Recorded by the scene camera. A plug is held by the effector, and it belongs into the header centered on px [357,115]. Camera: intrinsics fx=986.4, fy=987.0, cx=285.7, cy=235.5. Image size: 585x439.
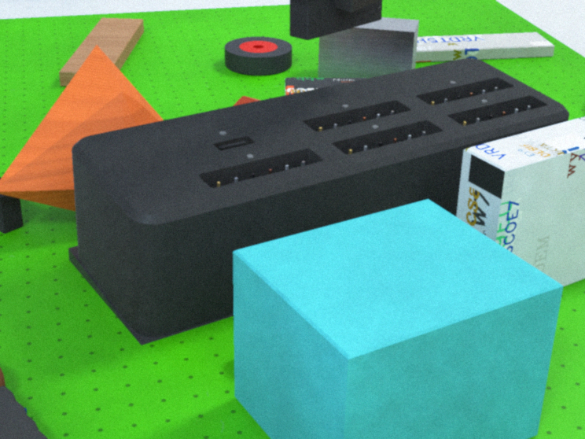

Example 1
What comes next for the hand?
Swing the plug's back end 4° to the right and 6° nearer to the camera, pivoting on its leading end. Roll it 15° clockwise, as seen from its back end. Shift the plug 10 mm to the right and 16 mm nearer to the camera. Then slide it straight in.
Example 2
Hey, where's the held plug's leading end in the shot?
(336,27)
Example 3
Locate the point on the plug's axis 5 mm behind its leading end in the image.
(337,12)
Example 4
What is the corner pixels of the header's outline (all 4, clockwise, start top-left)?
(301,120), (396,99), (412,110), (316,132)
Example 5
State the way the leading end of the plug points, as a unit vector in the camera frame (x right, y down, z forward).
[0.00, 0.90, 0.44]
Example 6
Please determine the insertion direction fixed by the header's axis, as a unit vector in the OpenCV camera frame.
[-0.06, 0.84, 0.54]
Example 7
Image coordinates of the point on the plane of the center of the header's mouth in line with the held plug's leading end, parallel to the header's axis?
(331,93)
